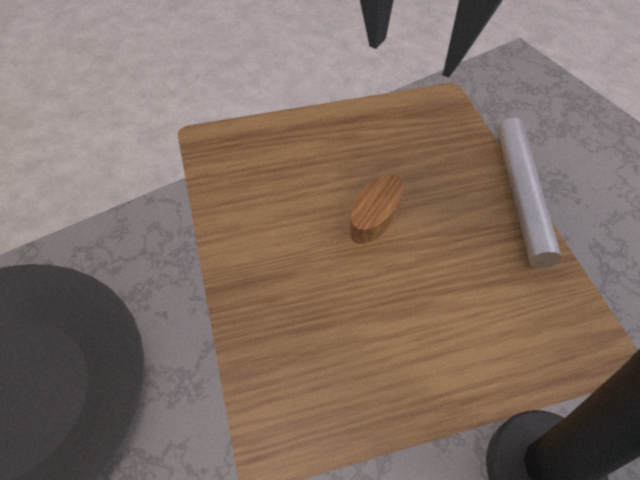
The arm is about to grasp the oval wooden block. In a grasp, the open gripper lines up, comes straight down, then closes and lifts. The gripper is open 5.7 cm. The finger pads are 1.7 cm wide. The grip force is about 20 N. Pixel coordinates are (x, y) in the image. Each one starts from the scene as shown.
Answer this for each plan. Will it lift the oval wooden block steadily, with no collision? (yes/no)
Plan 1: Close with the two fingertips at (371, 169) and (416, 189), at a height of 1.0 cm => no
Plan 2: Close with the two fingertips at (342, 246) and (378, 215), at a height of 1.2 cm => no
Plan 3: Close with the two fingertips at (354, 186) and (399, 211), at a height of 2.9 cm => no
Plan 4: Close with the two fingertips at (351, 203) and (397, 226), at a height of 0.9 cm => yes
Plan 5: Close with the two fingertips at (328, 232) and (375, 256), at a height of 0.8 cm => no
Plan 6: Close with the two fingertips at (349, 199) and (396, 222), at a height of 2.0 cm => yes
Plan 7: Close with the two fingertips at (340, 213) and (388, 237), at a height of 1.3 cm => yes
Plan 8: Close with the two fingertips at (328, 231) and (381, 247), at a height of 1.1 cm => no
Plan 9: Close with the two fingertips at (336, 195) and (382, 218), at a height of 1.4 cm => no
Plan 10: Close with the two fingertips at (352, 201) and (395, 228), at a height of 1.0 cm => yes
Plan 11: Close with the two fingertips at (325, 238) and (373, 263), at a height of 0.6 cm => no
